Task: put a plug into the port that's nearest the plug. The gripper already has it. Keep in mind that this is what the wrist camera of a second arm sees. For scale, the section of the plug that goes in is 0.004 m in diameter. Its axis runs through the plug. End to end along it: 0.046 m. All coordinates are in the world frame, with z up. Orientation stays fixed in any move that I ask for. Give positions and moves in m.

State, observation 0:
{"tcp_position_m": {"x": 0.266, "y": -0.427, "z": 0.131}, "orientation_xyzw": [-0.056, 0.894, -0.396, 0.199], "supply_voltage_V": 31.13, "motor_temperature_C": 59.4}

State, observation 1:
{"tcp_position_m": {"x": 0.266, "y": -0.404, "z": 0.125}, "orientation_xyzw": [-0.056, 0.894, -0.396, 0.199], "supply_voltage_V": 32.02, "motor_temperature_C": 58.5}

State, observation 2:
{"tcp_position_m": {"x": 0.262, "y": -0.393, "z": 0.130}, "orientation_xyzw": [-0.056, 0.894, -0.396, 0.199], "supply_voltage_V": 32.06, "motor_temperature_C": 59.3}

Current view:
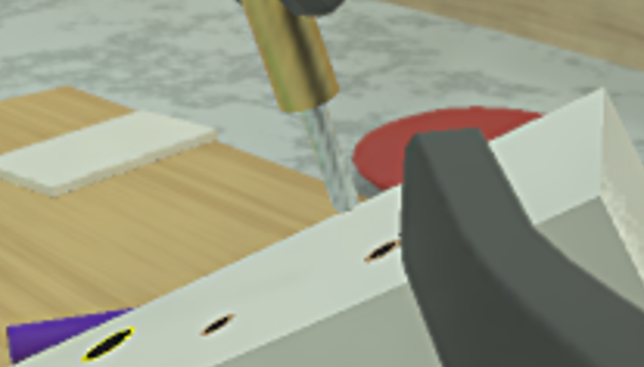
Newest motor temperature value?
59.3 C
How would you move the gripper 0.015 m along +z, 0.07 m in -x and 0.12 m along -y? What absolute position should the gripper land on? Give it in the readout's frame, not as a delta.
{"x": 0.192, "y": -0.513, "z": 0.145}
